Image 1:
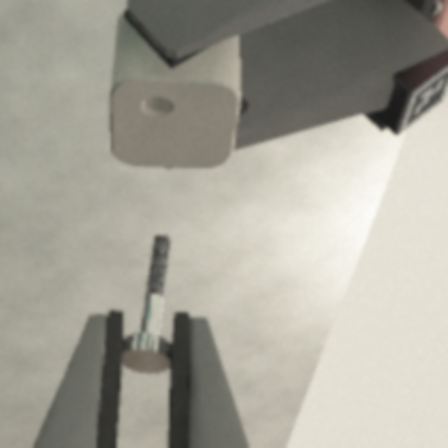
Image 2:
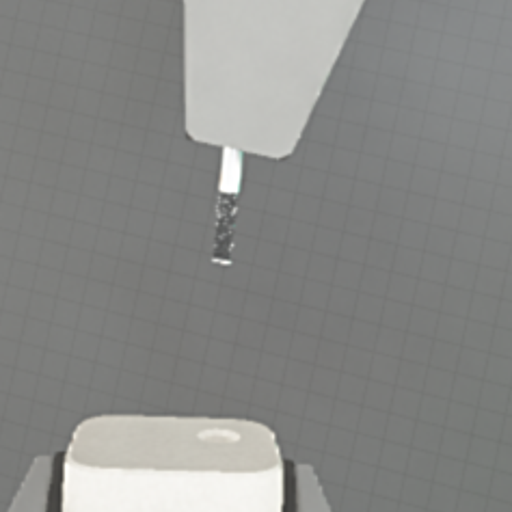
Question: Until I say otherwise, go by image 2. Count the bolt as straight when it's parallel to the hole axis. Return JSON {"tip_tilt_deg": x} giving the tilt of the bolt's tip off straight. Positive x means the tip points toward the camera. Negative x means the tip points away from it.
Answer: {"tip_tilt_deg": 6}
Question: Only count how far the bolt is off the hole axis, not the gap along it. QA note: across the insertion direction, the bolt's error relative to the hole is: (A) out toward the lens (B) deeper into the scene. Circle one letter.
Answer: A
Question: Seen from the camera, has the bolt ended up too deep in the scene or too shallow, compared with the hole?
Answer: Too shallow
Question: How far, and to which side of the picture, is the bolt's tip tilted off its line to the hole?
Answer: 4° to the left
